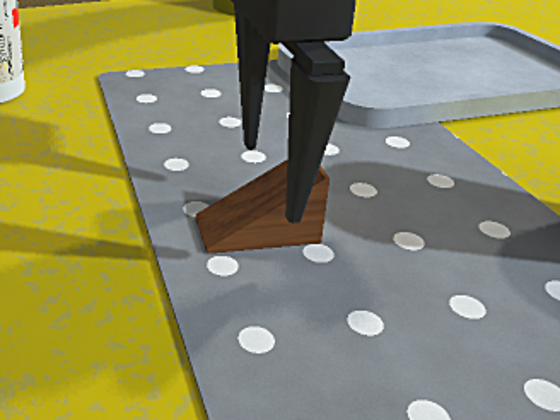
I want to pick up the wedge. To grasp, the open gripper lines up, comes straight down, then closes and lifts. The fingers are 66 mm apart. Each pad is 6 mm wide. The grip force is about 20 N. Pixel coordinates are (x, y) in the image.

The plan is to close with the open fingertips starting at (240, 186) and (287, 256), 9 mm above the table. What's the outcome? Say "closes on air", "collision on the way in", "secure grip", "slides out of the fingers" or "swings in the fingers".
secure grip
